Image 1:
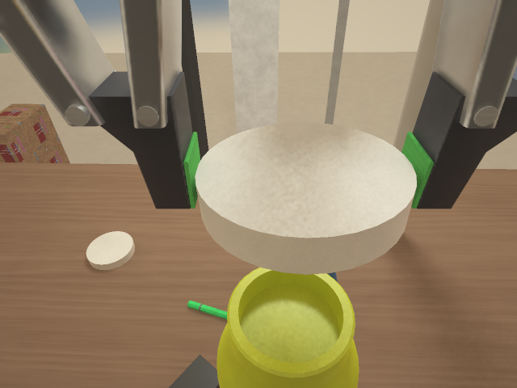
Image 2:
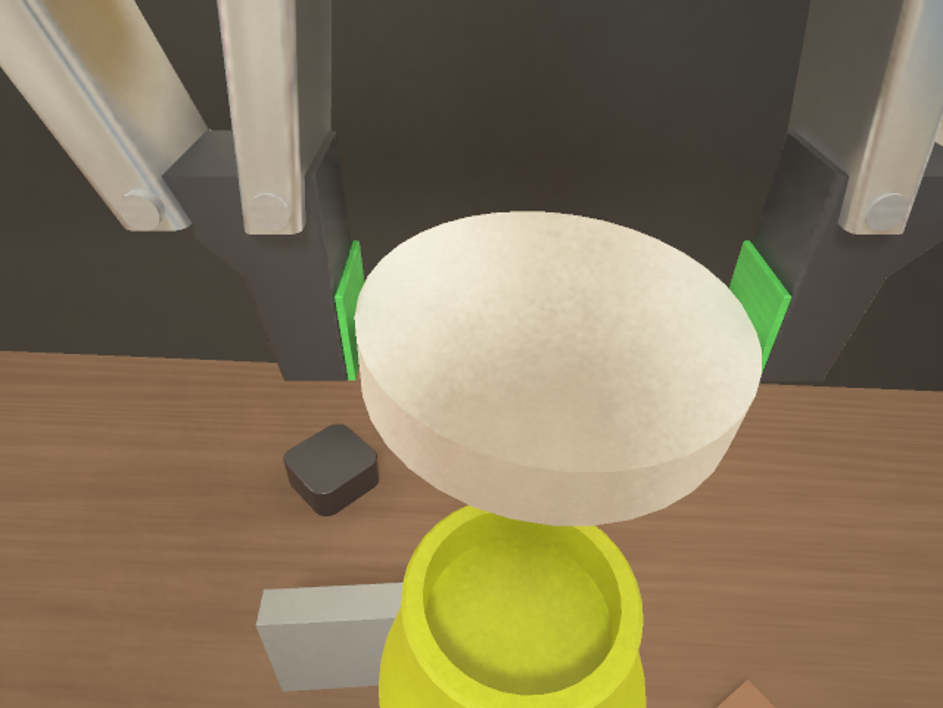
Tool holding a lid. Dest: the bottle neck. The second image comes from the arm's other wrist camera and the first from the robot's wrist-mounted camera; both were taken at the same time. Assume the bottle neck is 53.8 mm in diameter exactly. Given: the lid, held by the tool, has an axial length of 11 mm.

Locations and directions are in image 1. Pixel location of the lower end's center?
x=300, y=198

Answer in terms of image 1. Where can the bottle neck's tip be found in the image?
x=290, y=309

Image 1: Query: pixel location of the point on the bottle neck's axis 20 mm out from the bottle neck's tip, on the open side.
x=292, y=280

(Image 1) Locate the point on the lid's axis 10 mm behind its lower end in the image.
x=301, y=169

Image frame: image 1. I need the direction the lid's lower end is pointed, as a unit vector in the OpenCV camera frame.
[0.05, 0.82, 0.58]

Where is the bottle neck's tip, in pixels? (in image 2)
x=521, y=590

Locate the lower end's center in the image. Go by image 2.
x=545, y=365

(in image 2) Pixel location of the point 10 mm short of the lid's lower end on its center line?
x=554, y=317

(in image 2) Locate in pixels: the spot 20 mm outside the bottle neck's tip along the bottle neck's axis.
x=528, y=537

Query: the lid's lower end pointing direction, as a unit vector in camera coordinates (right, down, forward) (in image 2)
[-0.05, 0.74, 0.67]

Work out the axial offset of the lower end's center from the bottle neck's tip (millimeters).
63.1 mm

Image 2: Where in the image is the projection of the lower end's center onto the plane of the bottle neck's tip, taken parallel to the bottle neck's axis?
x=519, y=579

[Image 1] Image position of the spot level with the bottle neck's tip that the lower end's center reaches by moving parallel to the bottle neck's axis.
x=291, y=315

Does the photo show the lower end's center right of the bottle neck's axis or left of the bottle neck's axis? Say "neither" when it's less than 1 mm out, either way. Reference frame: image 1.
neither

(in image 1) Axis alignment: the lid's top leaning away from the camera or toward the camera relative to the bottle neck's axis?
Away

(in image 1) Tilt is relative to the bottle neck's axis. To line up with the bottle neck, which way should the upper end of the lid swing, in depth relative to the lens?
Toward the lens

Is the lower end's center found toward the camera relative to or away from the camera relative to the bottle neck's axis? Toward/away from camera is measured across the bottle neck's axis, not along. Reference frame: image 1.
Toward

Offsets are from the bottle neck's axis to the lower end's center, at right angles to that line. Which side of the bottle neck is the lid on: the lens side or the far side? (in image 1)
the lens side

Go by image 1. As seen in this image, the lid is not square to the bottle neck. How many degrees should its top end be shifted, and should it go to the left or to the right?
2 degrees, to the right

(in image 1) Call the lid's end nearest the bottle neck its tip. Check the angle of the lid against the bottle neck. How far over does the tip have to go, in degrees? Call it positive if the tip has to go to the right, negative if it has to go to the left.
-2°

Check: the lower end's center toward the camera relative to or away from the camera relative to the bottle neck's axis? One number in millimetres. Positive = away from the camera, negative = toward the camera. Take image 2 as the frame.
+2.7

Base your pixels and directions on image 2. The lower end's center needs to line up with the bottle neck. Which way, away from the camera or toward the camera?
Toward
